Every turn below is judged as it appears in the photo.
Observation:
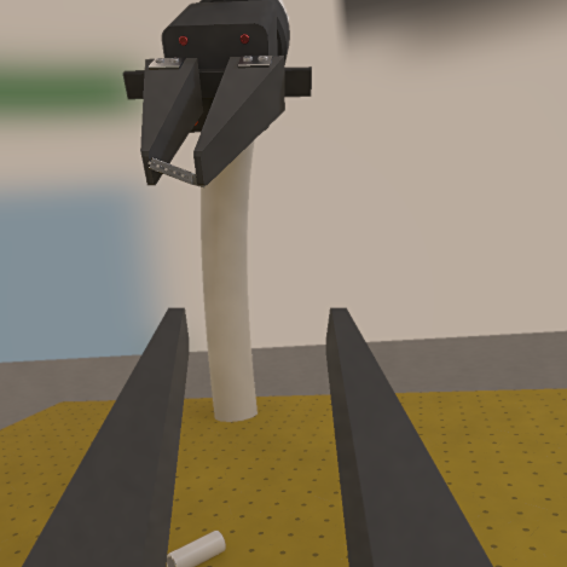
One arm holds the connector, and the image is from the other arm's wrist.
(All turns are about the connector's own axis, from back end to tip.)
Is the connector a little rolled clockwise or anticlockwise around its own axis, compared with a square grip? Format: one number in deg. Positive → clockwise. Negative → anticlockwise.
20
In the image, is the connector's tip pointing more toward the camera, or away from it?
toward
